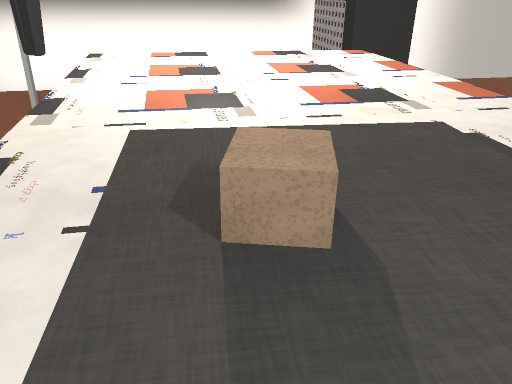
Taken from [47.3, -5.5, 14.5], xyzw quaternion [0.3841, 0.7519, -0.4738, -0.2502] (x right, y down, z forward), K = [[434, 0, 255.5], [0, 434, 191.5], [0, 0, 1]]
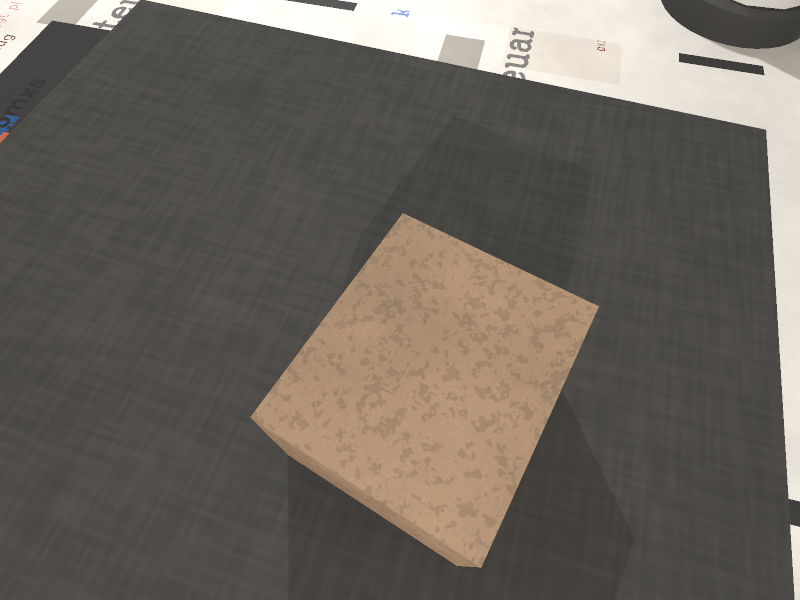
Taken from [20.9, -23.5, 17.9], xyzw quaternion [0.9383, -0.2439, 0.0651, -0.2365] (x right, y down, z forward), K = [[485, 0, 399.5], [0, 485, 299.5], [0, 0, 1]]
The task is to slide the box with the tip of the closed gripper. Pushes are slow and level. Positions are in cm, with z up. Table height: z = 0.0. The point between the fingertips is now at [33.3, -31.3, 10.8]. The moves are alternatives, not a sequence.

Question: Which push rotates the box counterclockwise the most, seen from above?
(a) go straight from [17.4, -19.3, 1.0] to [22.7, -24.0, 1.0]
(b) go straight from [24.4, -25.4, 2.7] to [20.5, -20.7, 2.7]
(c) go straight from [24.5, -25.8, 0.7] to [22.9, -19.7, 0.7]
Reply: (a)
